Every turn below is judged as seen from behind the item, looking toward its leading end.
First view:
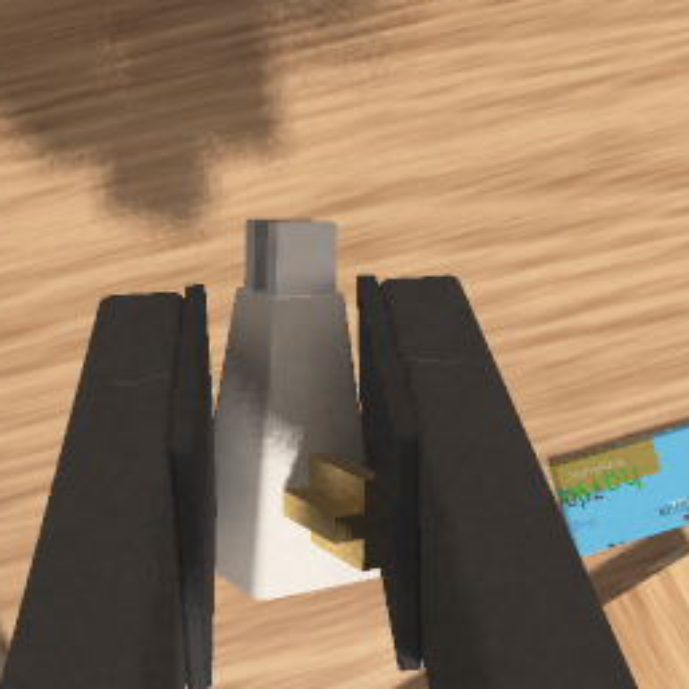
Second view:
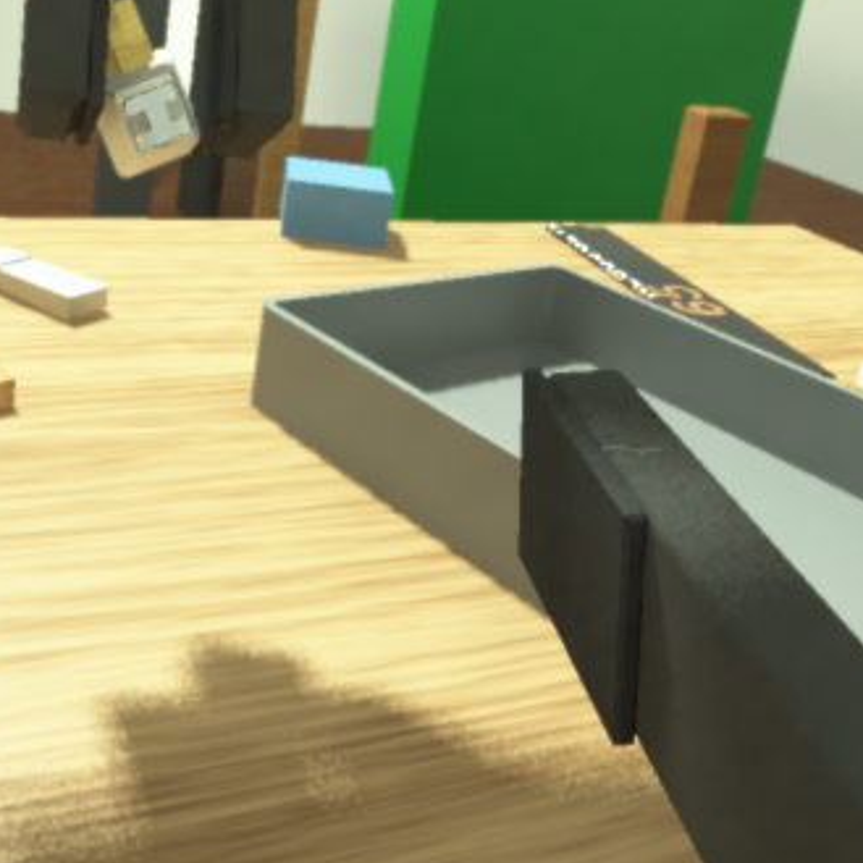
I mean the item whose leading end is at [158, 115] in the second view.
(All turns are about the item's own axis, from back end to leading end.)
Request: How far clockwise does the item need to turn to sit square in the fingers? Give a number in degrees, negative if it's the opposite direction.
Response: -27.4
